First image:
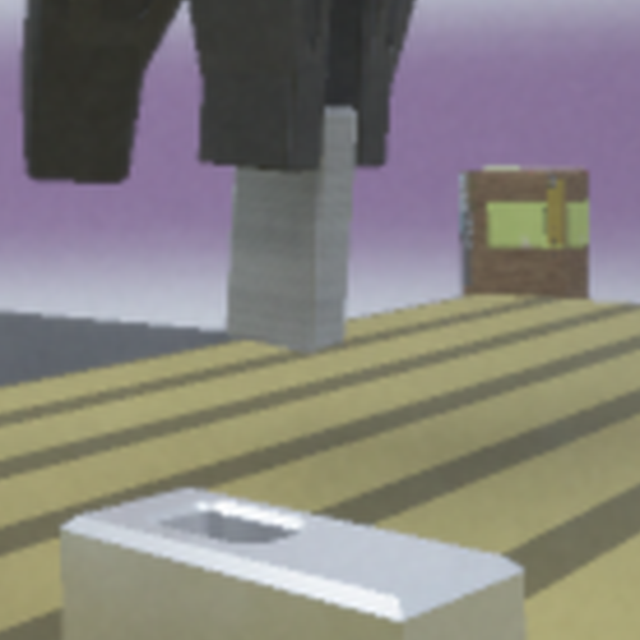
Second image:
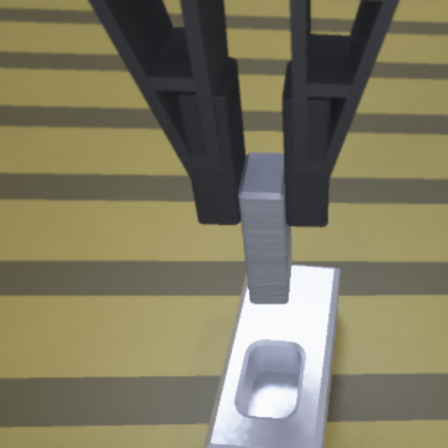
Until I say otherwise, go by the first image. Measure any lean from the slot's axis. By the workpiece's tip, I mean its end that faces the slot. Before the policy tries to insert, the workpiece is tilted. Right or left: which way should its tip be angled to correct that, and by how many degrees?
Right, 4.0 degrees

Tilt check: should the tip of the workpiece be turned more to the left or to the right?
right

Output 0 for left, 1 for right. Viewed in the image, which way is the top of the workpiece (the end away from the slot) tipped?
1

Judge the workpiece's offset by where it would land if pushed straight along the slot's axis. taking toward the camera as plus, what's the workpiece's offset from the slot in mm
+7.1 mm

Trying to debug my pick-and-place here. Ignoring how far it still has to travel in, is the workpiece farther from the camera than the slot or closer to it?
Closer

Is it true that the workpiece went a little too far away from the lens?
No

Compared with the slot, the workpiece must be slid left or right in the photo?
Left

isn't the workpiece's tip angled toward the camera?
no

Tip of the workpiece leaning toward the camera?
No

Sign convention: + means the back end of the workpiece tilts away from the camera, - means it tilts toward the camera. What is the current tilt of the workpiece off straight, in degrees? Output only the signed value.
-3.4
